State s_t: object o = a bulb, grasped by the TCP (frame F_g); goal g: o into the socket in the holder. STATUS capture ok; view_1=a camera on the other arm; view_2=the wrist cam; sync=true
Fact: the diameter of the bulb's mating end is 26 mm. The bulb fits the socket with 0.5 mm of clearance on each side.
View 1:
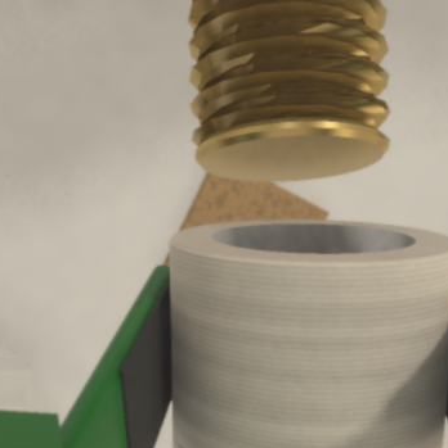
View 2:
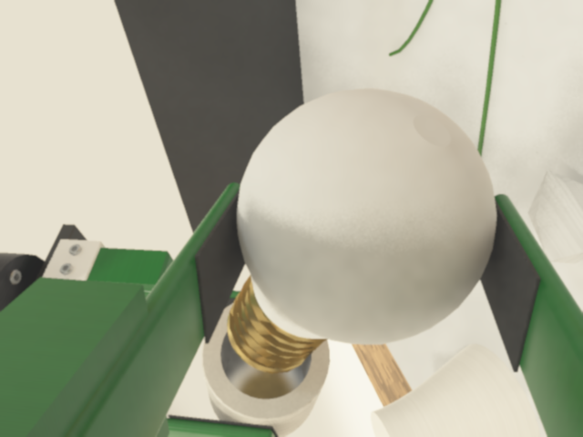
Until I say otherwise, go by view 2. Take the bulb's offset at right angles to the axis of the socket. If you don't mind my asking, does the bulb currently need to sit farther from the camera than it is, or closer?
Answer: closer

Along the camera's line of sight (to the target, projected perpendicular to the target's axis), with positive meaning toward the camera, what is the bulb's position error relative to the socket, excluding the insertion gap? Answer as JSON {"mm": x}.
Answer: {"mm": -3.1}

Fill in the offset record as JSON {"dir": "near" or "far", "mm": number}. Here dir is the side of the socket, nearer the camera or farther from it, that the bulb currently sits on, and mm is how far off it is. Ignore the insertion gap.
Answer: {"dir": "far", "mm": 3.1}

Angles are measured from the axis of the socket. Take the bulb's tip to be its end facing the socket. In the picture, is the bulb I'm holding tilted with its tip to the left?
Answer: Yes

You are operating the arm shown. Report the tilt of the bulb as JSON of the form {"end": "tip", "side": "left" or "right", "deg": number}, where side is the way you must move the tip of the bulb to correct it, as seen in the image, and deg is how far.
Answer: {"end": "tip", "side": "right", "deg": 16}

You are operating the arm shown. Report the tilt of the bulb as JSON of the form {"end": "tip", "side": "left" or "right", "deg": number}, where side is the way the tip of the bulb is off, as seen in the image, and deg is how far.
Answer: {"end": "tip", "side": "left", "deg": 16}

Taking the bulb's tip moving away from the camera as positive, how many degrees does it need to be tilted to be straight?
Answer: 3°

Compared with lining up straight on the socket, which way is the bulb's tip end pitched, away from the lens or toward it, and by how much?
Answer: Toward the lens, 3°
